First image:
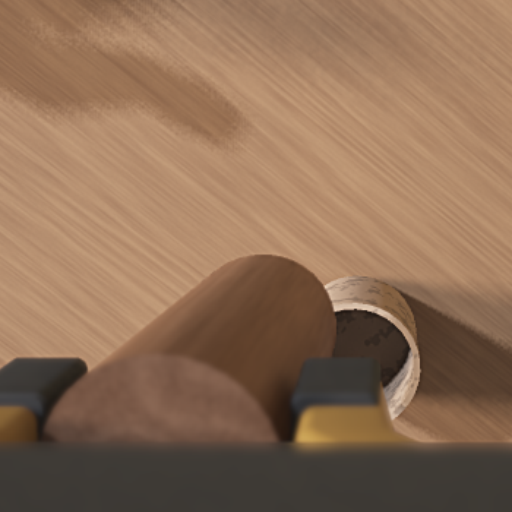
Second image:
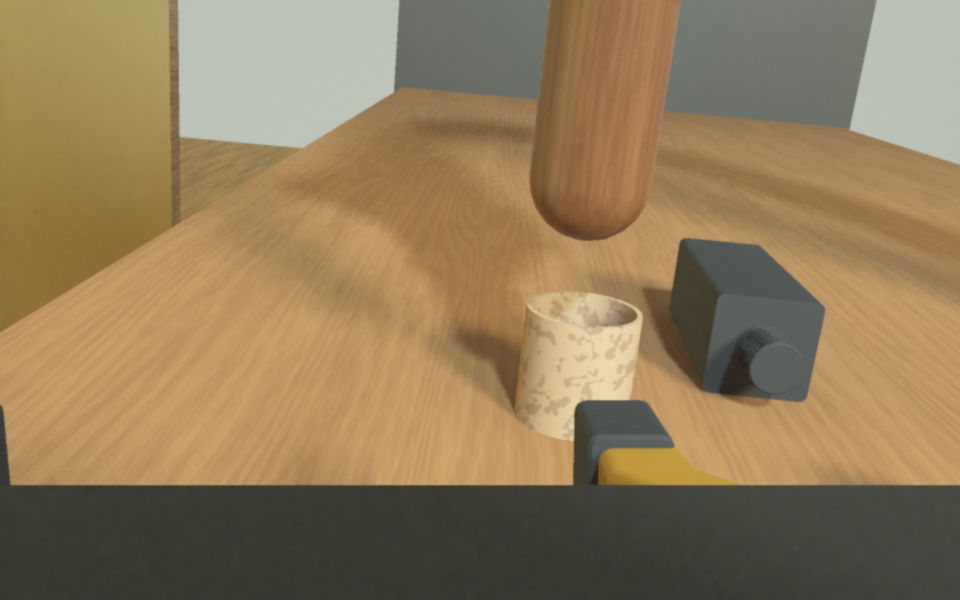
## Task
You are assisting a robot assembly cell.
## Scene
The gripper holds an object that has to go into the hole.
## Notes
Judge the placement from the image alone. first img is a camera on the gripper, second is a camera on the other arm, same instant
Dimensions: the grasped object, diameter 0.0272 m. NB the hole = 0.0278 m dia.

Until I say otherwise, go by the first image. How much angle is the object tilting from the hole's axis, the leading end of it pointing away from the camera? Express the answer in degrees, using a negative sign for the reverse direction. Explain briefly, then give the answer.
Leading end at (274, 311)
50 mm back along its center line: (220, 388)
If it were straight, that would be at (231, 394)
The difference has a component of 2.7 px toward the camera
At about 6.65 px/mm, that's 2.7 / 6.65 = 0.4 mm
Its rear end leans asin(0.4 / 50) = 0° that way
So: 0

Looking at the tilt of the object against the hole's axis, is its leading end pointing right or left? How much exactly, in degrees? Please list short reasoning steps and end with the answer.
Leading end at (274, 311)
50 mm back along its center line: (220, 388)
If it were straight, that would be at (231, 394)
The difference has a component of 12.3 px left
At about 7.0 px/mm, that's 12.3 / 7.0 = 1.8 mm
Its rear end leans asin(1.8 / 50) = 2° that way, so its leading end points right
So: right, 2 degrees

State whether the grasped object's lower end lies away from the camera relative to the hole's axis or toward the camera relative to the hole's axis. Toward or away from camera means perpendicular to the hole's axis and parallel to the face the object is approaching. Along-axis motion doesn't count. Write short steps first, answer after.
The first image: leading end at (274, 311), hole at (353, 368)
The second image: leading end at (582, 237), hole at (584, 308)
Let g be the gap along the axis, d the offset away from the first image's camera, and s the offset to the right in the first image
s ≈ -19.4 mm
In the first image it looks -9.2 mm out along the axis: 0.3 g + 0.94 d + 0.15 s = -9.2
In the second image it looks 16.1 mm out along the axis: 0.95 g + 0.15 d + 0.26 s = 16.1
Solving: g = 24.6 mm, d = -14.5 mm
So: toward
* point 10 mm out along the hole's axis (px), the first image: (351, 382)
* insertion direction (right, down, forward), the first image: [0.00, -0.17, 0.99]
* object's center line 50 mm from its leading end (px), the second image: (613, 9)
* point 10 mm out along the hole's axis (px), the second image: (589, 272)
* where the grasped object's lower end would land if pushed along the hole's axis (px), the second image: (569, 337)
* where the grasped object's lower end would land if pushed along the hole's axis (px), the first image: (287, 286)
